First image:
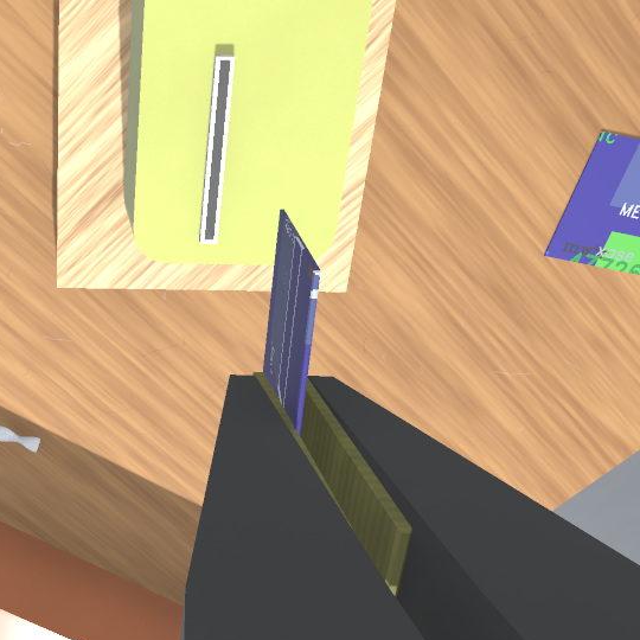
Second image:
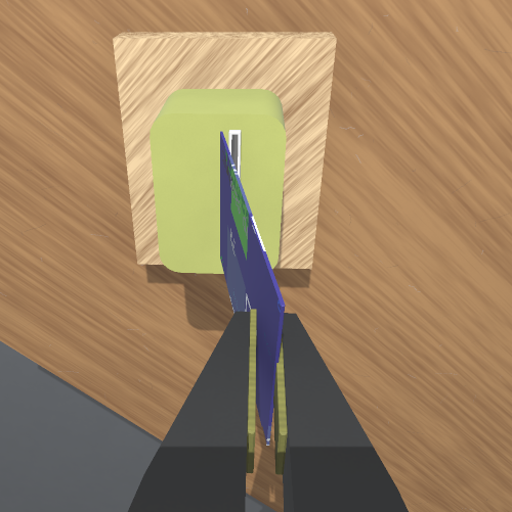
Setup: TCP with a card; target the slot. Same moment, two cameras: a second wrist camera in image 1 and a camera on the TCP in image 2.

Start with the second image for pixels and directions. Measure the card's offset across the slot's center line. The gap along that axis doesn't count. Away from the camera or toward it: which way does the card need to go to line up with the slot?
away
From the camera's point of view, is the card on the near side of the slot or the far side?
The near side.
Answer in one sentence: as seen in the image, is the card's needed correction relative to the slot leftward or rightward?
Its needed correction is rightward.
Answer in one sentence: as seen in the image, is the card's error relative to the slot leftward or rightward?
Its error is leftward.
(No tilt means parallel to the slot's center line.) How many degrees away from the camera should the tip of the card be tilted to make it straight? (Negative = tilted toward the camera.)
6°
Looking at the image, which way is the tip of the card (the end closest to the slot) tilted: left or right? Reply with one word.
left
